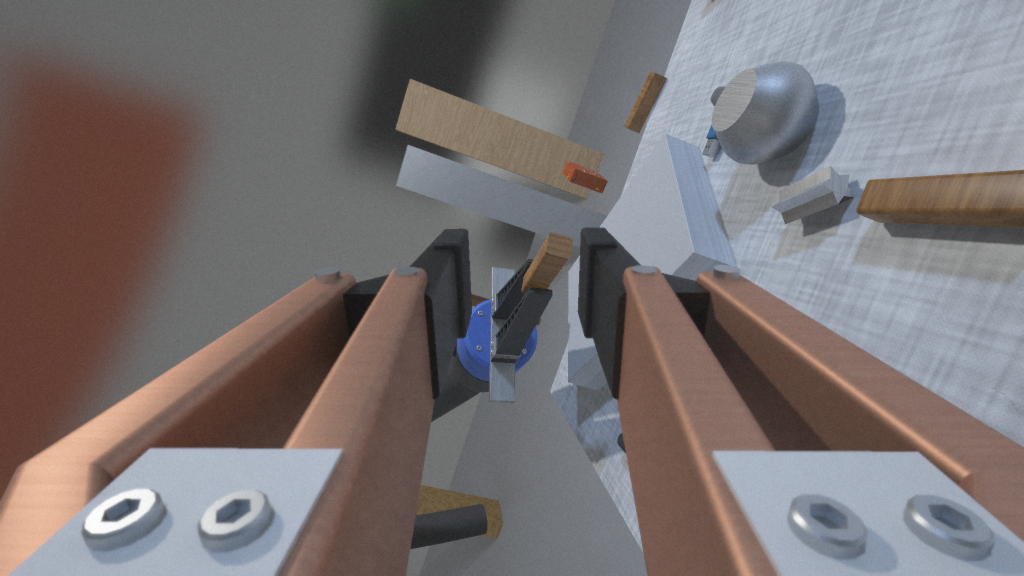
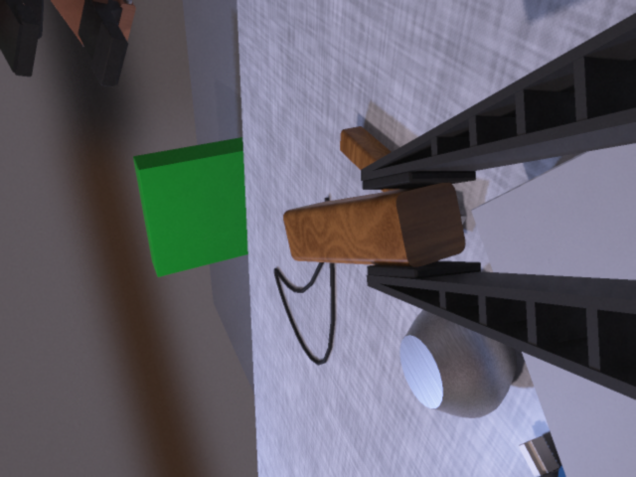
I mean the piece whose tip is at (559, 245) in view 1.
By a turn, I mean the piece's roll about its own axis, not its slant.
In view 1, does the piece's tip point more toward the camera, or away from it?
toward
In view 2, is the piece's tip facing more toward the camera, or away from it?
away
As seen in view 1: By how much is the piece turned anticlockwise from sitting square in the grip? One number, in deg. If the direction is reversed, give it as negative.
-10
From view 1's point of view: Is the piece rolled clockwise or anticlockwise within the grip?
clockwise
